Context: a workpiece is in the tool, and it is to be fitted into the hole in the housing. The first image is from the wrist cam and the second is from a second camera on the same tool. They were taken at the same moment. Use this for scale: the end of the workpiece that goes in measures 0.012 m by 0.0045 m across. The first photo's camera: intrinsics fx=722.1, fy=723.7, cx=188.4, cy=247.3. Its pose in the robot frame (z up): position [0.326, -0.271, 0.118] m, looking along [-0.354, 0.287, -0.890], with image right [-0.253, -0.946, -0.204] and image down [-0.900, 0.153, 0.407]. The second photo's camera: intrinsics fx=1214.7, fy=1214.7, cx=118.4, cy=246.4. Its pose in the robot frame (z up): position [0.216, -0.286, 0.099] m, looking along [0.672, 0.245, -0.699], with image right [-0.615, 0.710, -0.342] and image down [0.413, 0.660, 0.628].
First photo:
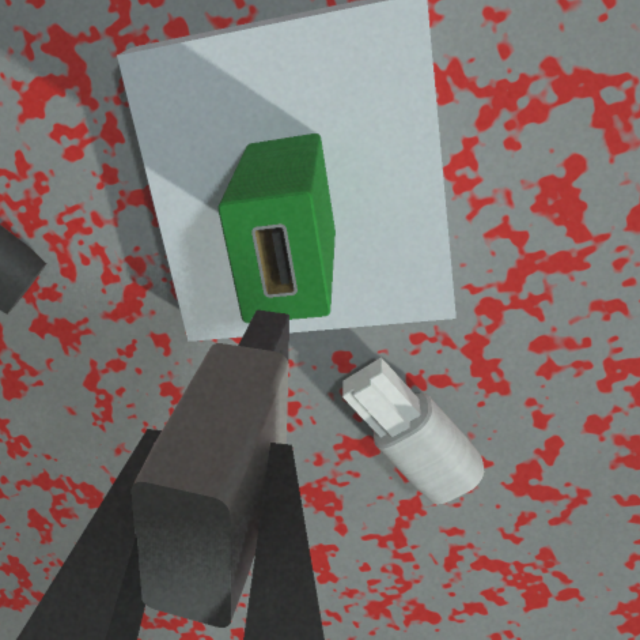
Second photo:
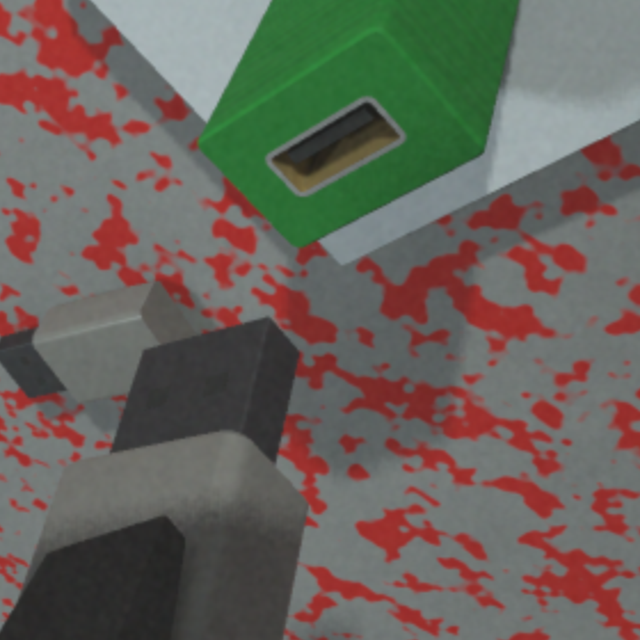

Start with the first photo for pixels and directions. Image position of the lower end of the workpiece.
(272, 350)
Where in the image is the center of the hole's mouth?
(274, 261)
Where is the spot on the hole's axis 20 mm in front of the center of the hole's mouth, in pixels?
(261, 319)
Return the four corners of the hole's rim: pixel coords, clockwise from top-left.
(254, 230), (282, 226), (294, 292), (267, 294)
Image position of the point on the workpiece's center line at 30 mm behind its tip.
(201, 511)
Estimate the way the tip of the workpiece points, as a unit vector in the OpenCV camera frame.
[0.33, -0.40, 0.86]
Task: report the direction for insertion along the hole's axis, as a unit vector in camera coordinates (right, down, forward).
[0.20, -0.41, 0.89]
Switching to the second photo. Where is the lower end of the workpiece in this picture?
(220, 349)
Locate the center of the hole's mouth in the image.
(333, 148)
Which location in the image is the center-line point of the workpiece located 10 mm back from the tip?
(190, 457)
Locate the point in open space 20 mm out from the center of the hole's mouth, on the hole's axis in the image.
(280, 287)
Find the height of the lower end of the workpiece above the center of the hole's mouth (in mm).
29.7 mm
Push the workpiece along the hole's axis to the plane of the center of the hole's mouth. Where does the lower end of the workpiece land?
(310, 131)
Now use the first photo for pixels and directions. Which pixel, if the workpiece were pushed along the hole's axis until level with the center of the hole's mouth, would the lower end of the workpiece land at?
(290, 256)
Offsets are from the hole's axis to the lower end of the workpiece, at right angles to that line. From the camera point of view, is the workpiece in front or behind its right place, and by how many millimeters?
In front, 1.5 mm
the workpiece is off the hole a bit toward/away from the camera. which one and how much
toward, 1.5 mm
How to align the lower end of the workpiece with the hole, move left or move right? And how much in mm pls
left, 2.3 mm
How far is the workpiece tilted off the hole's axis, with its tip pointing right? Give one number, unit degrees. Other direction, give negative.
7
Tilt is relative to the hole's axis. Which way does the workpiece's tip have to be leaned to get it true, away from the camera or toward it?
Away
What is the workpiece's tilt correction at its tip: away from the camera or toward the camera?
The tip needs 2° away from the camera.
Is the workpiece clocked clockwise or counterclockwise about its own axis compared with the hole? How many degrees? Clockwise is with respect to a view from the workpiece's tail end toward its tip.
clockwise, 11 degrees
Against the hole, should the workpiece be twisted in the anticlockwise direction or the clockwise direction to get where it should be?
anticlockwise
